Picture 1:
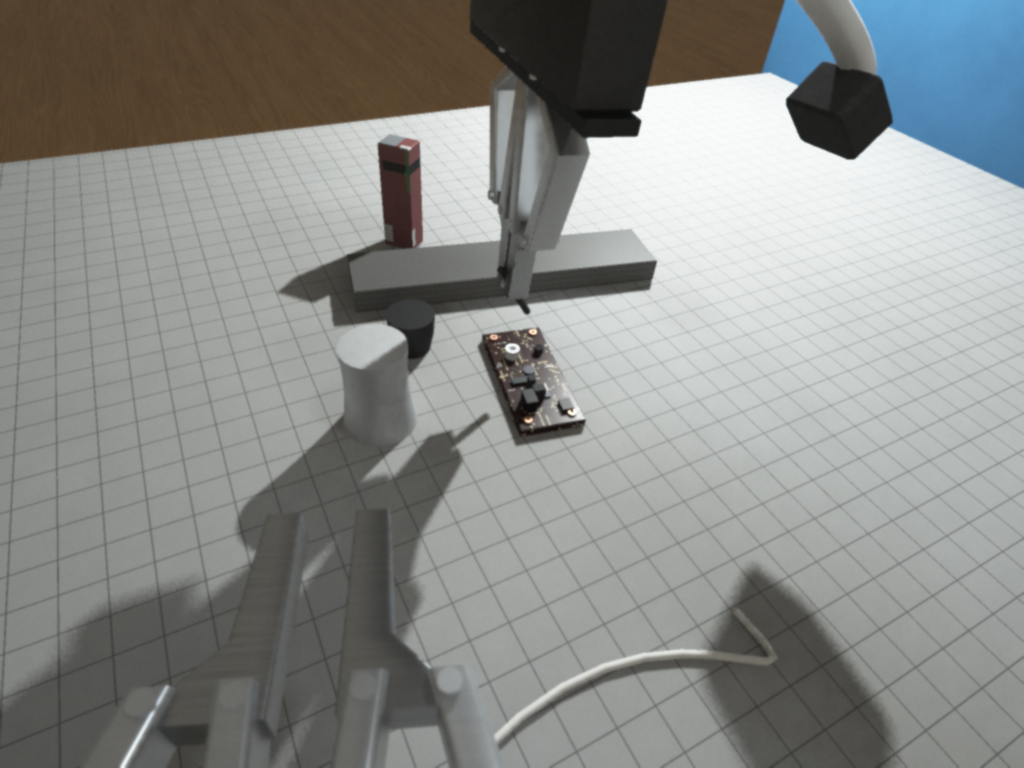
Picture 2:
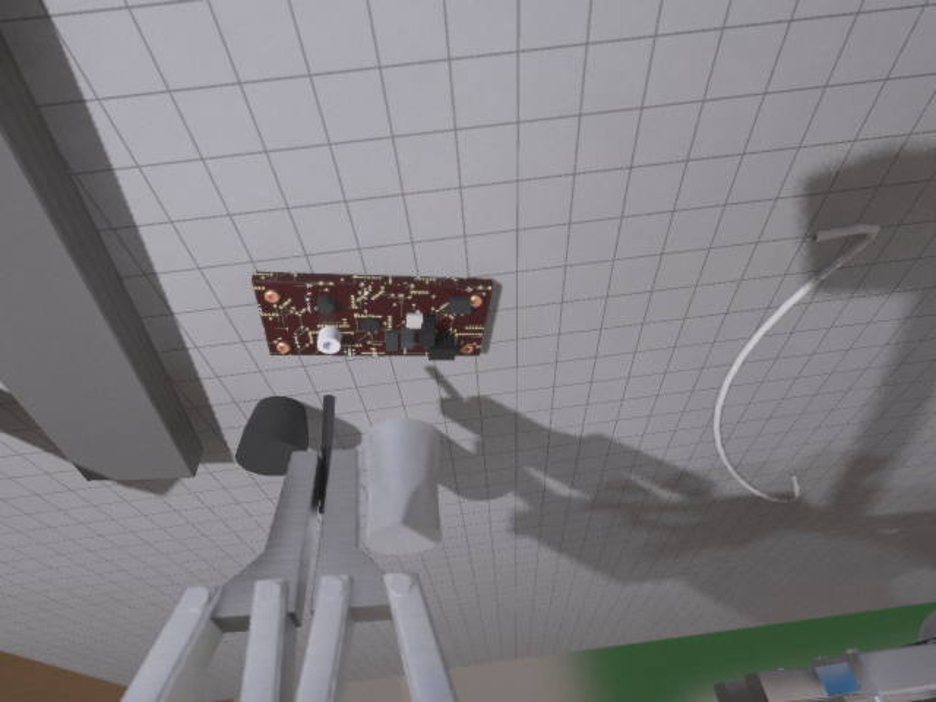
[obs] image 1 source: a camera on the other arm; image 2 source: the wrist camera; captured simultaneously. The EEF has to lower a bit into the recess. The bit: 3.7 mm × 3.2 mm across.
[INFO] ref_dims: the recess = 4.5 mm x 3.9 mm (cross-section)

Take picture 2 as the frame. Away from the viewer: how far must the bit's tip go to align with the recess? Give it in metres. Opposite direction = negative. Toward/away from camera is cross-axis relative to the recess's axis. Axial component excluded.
0.006

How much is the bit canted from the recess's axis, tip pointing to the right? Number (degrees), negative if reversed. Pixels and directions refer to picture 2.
-4

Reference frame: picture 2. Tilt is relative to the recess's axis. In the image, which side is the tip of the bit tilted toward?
Left

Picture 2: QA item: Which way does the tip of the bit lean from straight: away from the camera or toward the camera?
The tip leans 30° toward the camera.

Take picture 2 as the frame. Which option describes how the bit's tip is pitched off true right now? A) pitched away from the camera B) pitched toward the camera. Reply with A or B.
B

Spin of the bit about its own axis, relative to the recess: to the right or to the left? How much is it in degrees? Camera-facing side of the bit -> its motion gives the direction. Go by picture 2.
Unclear from this view: somewhere between 33° left and 2° right. A closer look or another angle would help.
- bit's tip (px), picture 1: [527, 312]
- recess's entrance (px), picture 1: [512, 348]
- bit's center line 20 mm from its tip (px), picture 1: [511, 286]
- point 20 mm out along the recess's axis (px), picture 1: [515, 319]
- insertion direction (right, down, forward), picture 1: [-0.07, 0.72, 0.69]
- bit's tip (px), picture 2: [329, 395]
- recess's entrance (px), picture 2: [328, 346]
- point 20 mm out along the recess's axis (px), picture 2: [323, 392]
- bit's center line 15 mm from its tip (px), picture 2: [327, 447]
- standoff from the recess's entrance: 0.026 m
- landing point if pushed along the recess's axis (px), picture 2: [336, 334]
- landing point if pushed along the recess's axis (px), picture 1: [523, 350]
